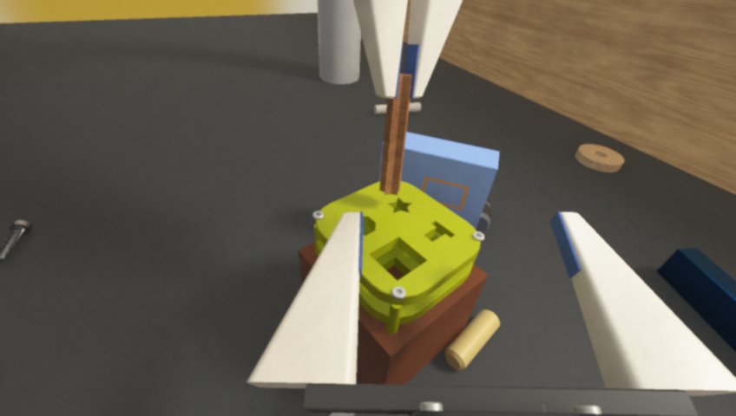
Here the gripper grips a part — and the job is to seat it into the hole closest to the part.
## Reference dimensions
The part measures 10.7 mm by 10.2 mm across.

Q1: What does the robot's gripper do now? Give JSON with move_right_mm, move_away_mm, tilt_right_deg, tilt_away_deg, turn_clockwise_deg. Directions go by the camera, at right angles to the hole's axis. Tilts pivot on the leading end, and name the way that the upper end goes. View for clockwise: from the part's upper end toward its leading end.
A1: {"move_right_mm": 5.9, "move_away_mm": 1.5, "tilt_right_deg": 1, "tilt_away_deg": -16, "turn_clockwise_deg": -1}
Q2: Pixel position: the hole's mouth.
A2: [399, 205]
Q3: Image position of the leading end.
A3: [389, 192]
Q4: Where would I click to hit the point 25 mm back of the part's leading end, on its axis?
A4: [394, 144]
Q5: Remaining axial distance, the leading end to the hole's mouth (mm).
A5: 9 mm
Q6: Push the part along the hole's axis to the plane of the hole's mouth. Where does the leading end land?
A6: [388, 205]
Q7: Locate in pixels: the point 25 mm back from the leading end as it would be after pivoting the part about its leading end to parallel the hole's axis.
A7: [395, 149]
